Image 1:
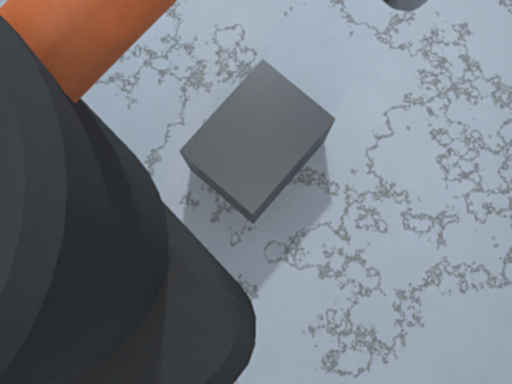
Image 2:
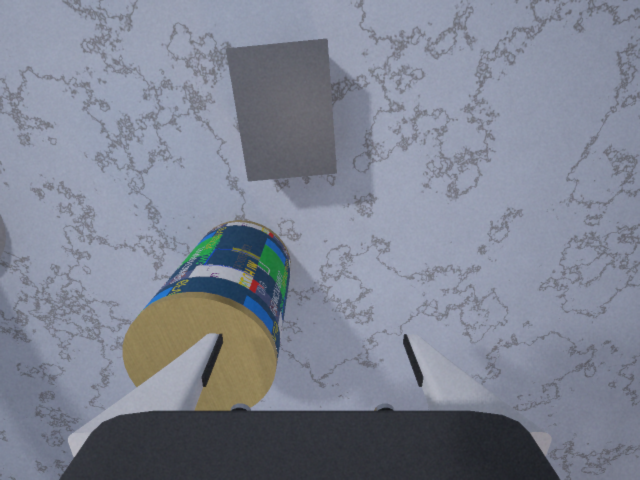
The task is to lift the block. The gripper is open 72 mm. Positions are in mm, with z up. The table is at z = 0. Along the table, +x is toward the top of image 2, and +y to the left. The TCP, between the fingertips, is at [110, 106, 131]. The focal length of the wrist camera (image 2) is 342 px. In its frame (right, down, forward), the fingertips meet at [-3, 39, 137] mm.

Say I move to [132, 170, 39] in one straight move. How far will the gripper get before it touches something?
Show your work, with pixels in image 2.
Path of the gripper's tip: [313, 337] to [212, 216]
Height above the table: 131 mm to 39 mm
After 27 mm, a finger hits the can at [198, 297].
Answer: About 27 mm
